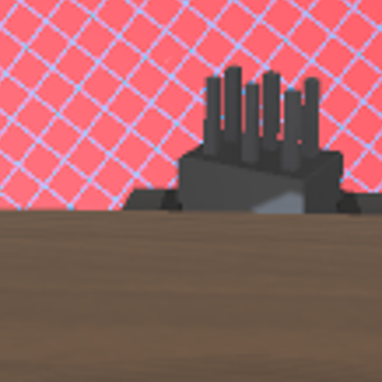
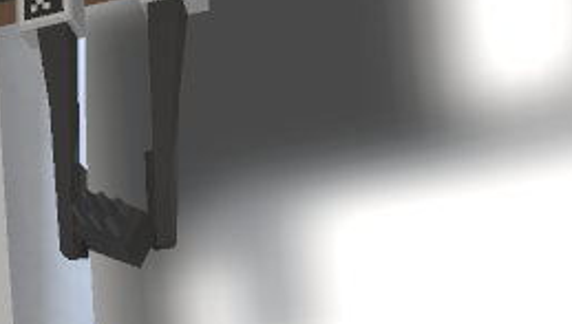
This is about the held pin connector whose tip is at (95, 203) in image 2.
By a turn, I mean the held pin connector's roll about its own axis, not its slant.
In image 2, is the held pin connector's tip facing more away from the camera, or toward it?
toward
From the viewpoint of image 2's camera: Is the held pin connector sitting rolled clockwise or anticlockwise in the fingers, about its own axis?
clockwise
